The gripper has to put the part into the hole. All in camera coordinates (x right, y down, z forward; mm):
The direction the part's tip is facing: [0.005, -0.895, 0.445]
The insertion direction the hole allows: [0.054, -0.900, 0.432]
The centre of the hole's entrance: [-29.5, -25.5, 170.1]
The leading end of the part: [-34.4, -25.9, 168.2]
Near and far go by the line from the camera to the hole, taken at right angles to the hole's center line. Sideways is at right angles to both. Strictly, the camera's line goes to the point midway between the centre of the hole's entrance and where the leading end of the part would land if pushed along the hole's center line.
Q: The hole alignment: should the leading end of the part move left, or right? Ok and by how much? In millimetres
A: 5.2 mm right
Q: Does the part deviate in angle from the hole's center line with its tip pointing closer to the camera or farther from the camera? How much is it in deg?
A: 1° farther
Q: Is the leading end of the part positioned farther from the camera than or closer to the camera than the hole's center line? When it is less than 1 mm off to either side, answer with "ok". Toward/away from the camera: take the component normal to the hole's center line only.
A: ok
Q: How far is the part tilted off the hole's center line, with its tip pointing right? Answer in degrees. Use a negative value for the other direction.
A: -3
